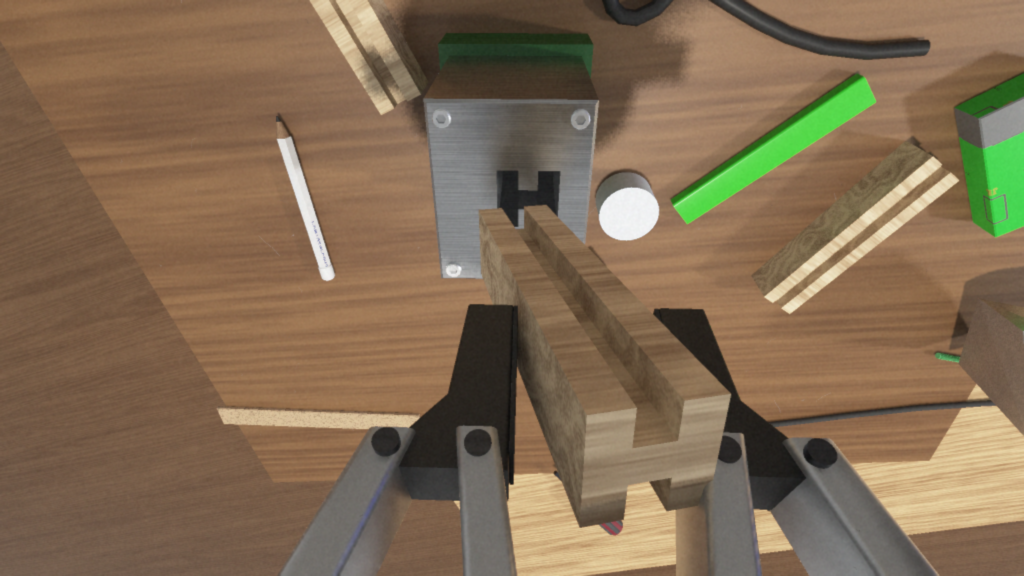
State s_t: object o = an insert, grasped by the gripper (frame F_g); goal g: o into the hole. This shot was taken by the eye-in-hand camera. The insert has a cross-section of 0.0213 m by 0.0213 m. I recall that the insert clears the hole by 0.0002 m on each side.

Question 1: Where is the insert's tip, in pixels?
(513, 239)
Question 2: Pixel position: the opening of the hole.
(527, 200)
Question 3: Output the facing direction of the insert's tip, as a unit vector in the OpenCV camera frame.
[-0.20, -0.41, 0.89]
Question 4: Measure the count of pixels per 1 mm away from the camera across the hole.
2.6
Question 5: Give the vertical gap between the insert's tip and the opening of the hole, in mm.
23.7 mm
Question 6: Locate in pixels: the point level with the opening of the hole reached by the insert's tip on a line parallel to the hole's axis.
(514, 206)
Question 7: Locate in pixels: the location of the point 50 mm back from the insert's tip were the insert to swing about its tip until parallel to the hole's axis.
(507, 346)
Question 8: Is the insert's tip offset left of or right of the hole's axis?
Left
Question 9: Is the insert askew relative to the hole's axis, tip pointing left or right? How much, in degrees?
Left, 13 degrees
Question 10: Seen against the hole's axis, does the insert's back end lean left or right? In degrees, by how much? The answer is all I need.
Right, 13 degrees
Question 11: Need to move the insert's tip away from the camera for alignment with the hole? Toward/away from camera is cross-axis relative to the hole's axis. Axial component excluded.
No
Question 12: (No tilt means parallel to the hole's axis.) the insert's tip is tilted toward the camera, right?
no
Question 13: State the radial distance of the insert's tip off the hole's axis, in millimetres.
5.2 mm
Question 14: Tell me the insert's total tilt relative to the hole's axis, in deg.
17 degrees
